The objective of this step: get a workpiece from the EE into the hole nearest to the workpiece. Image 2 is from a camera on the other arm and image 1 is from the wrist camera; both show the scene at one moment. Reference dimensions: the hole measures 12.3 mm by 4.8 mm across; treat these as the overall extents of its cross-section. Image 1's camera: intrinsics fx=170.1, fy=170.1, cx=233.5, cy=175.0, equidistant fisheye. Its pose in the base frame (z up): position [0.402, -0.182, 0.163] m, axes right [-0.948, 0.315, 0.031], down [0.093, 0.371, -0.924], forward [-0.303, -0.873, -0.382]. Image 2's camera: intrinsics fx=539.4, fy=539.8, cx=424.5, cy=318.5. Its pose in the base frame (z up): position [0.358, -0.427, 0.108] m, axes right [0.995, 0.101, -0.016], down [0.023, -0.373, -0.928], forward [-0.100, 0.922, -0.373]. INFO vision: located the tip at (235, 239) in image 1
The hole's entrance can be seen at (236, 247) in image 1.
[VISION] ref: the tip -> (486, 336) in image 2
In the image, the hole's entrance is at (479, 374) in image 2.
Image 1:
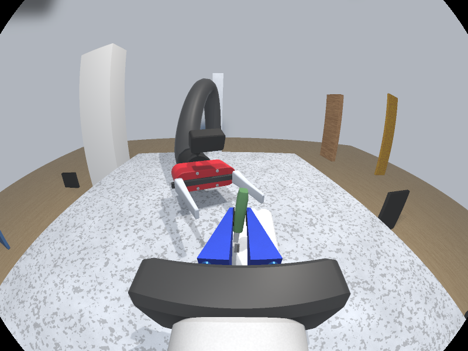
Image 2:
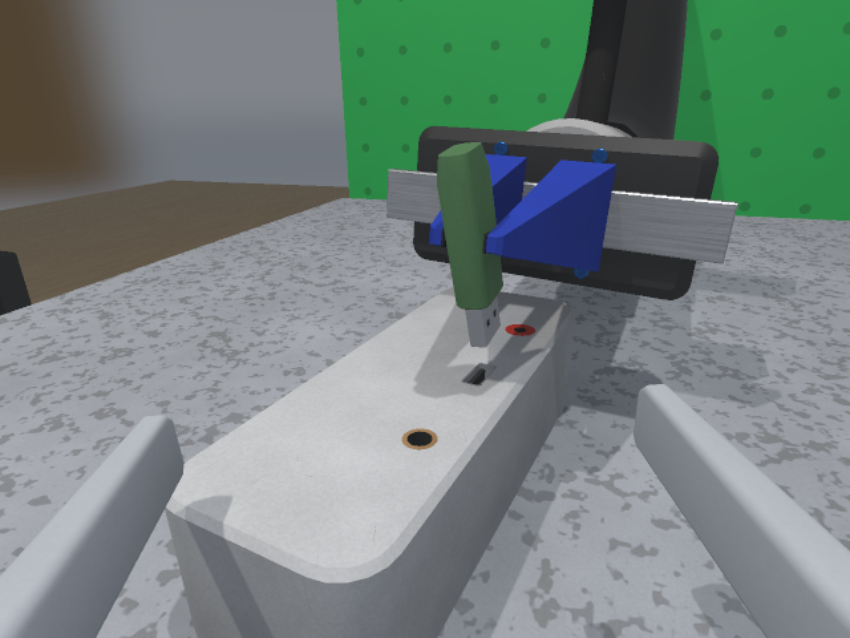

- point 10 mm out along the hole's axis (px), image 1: (237, 240)
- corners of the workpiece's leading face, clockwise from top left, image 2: (485, 324), (501, 325), (486, 348), (470, 347)
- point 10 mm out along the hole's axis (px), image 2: (480, 341)
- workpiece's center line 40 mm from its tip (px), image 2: (465, 190)
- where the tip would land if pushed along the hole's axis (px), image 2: (484, 375)
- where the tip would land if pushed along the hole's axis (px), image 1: (235, 247)

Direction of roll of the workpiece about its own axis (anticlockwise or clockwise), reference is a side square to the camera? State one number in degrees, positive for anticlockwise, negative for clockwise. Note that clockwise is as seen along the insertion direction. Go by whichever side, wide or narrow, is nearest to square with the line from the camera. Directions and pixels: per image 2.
-24

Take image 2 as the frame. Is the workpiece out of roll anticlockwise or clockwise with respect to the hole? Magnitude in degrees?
anticlockwise, 2 deg

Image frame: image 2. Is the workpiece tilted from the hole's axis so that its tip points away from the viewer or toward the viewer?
away

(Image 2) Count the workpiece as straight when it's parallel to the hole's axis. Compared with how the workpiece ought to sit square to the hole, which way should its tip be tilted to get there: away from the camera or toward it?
Toward it

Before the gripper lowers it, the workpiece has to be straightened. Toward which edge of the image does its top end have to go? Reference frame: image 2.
Right

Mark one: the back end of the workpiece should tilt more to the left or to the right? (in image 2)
right
